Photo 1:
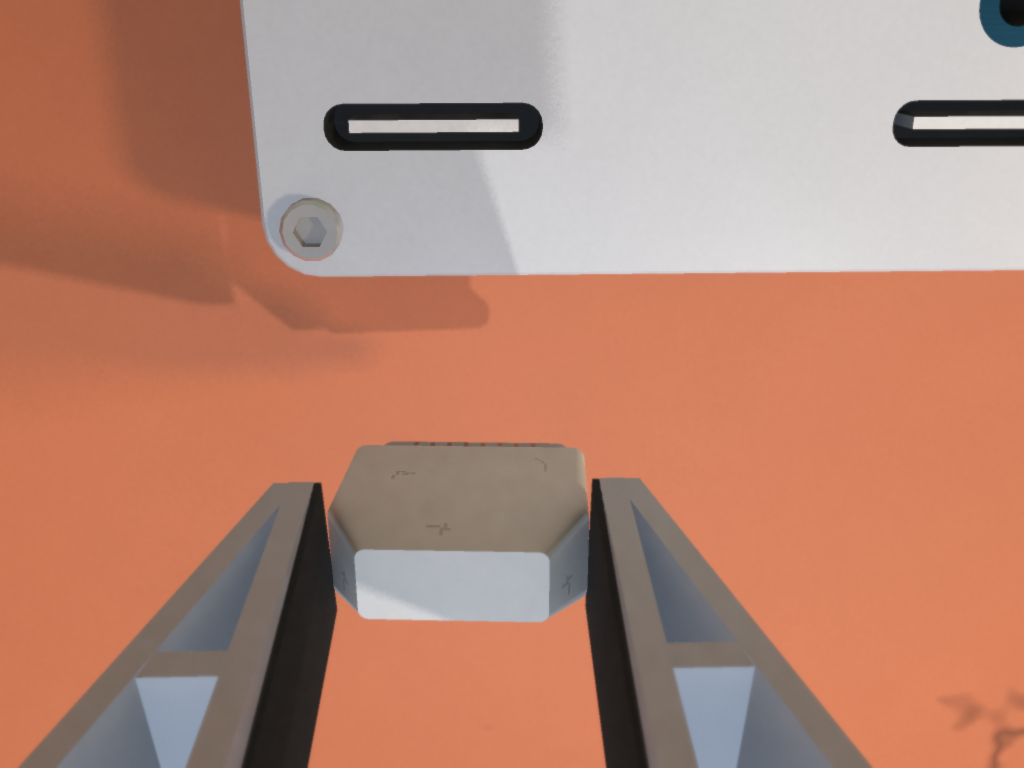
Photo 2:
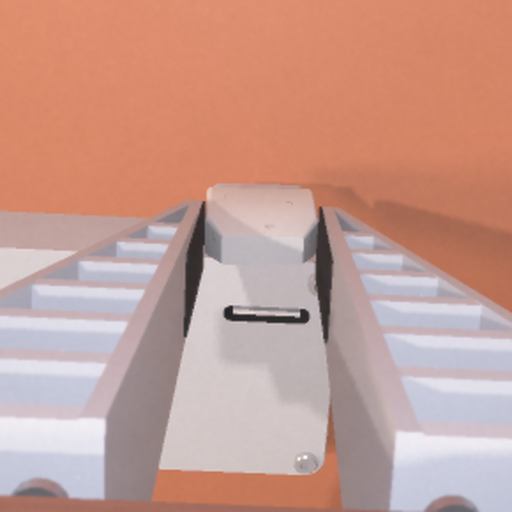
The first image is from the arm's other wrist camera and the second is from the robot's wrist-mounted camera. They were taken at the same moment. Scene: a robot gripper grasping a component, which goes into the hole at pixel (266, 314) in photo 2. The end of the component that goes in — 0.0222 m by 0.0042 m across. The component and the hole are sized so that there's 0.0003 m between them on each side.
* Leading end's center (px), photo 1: (475, 458)
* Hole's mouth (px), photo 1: (433, 127)
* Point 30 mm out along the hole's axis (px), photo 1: (412, 171)
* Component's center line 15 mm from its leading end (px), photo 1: (464, 519)
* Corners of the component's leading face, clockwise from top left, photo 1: (379, 440), (571, 442), (570, 475), (381, 473)
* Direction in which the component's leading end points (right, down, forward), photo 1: [0.04, -0.34, 0.94]
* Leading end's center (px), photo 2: (258, 191)
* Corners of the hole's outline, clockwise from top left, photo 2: (223, 305), (310, 309), (309, 324), (223, 320)
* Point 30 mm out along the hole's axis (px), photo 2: (264, 391)
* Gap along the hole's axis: 3.1 mm
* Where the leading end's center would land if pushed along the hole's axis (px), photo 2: (258, 186)
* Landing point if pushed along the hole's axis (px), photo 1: (475, 446)

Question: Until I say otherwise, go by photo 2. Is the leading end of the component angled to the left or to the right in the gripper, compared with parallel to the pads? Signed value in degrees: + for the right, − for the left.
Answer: -4

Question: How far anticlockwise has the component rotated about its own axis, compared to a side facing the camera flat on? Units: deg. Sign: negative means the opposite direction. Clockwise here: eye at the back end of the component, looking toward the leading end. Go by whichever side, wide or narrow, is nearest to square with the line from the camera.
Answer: -6

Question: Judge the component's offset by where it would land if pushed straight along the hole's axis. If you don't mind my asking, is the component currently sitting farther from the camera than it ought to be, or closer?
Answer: closer

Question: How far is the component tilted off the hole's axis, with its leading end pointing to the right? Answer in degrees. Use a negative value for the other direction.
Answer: -4

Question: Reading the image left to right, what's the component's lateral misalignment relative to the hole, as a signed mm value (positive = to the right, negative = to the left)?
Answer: -3.5 mm

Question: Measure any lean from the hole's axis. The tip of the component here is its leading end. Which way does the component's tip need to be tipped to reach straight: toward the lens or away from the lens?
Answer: Away from the lens, by 2°.

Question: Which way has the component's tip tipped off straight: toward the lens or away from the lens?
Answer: Toward the lens, by 2°.

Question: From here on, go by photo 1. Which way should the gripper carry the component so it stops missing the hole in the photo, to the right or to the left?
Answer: It should carry it to the left.

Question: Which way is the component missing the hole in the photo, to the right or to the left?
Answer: It's missing it to the right.
